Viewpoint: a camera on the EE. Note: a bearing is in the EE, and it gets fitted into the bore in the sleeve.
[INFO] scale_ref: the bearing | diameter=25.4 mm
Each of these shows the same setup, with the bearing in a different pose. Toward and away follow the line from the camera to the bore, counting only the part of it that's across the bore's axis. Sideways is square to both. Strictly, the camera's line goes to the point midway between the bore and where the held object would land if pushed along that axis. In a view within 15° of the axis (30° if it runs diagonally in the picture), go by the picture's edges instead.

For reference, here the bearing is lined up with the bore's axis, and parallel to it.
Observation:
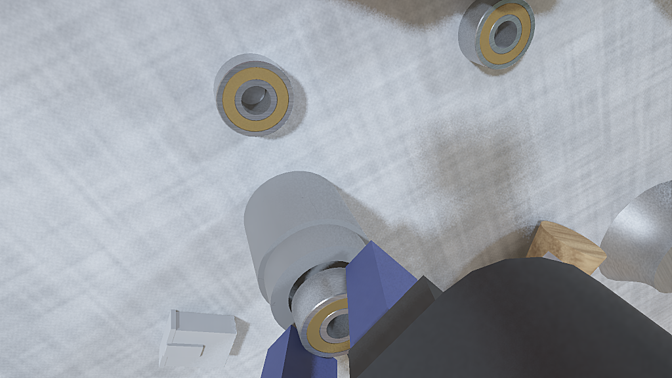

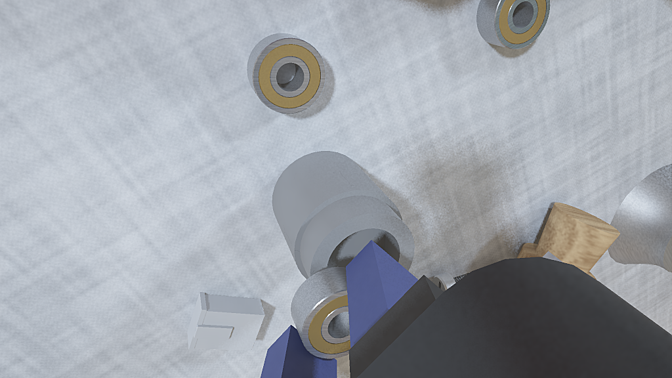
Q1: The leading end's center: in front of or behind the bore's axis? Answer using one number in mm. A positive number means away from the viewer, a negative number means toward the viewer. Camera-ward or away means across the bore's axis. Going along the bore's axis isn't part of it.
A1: 0.8

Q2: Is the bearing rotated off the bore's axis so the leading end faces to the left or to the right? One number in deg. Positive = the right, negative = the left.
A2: -2.5

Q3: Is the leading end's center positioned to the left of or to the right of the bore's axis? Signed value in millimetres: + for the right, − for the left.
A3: -15.9

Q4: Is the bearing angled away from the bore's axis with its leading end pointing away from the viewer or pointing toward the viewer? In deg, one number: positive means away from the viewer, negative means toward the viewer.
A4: 1.1
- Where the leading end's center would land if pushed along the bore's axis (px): (323, 288)

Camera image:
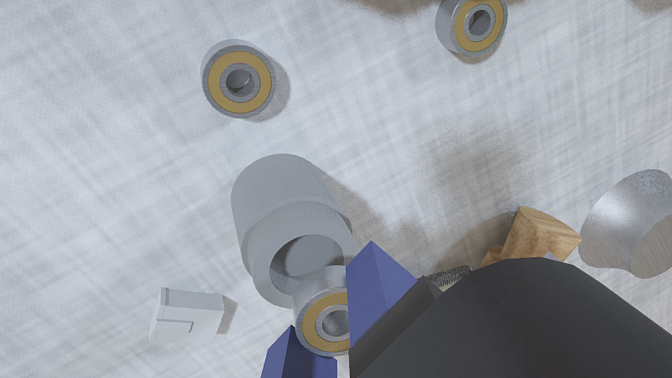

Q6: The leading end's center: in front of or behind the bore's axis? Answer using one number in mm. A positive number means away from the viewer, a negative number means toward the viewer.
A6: 4.1

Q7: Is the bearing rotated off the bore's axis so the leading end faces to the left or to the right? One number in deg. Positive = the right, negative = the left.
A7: 5.6

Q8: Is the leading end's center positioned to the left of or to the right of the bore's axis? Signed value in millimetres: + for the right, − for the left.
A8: 3.2

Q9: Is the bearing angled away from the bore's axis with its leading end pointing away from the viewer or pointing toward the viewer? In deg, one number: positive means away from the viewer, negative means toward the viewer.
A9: 8.4
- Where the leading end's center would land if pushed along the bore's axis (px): (319, 271)

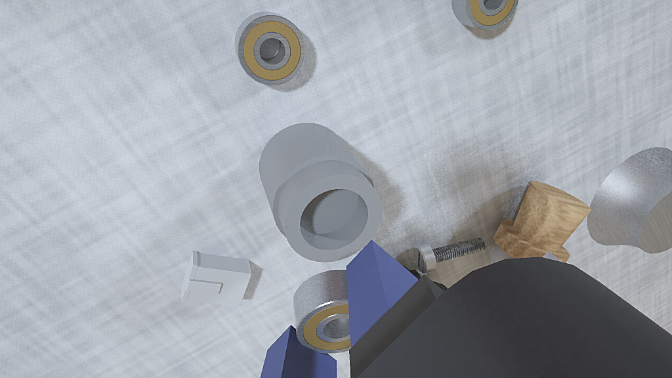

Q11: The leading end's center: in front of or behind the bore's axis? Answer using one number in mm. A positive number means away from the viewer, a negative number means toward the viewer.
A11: 5.8

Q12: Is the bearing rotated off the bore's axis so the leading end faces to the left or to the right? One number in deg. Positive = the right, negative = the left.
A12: 9.8

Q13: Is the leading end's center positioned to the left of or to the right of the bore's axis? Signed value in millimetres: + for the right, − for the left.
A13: -12.0

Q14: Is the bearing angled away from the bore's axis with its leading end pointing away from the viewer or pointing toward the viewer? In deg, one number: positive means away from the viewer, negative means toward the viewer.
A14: -5.5
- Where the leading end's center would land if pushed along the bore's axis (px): (311, 246)

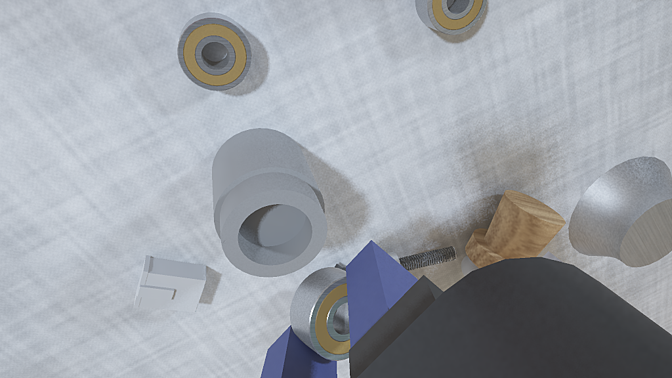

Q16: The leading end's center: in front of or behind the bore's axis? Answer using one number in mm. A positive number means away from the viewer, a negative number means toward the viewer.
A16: 12.2

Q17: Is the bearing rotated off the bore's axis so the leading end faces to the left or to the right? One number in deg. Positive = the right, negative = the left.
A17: -23.3

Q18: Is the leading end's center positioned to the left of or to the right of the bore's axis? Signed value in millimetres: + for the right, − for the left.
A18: 9.3

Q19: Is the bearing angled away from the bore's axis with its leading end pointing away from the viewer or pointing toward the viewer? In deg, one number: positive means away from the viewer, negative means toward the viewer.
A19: 18.1
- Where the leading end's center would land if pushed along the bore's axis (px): (308, 254)

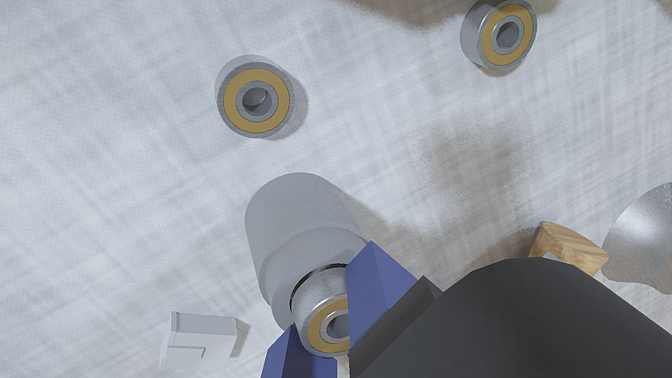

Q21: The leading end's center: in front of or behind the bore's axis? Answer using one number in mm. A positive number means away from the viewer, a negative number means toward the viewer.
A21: -0.2

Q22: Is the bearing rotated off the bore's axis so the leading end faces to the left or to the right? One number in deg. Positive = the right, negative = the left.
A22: 0.0

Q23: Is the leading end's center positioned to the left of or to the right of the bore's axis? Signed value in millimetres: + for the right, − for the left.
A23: -0.1

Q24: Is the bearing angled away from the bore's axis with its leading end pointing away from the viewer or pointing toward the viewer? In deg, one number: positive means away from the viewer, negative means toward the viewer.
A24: 0.0
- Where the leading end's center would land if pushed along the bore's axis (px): (329, 296)

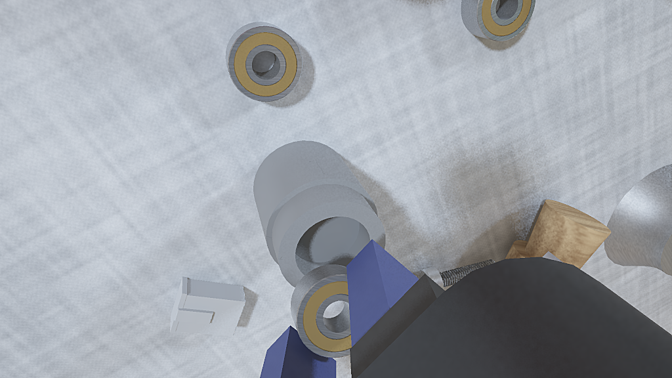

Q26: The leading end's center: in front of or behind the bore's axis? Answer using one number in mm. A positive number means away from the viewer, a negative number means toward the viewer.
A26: 9.4

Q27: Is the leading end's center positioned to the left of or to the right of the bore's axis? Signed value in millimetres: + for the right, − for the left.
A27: -8.0

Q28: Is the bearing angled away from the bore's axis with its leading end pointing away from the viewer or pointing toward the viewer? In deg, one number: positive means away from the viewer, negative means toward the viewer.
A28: 20.5
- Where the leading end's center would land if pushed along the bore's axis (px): (320, 280)

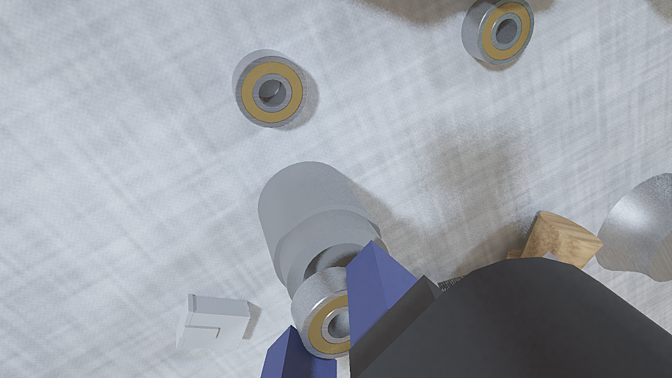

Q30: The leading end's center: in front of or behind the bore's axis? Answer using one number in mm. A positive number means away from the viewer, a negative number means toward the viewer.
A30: -2.6

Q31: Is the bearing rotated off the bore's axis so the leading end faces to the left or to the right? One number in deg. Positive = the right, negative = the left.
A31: -4.6

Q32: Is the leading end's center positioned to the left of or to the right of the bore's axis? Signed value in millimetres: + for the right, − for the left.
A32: -6.8

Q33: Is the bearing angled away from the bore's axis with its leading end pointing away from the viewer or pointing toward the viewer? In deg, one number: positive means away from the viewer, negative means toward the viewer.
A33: 2.8
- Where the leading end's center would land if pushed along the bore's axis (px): (319, 278)
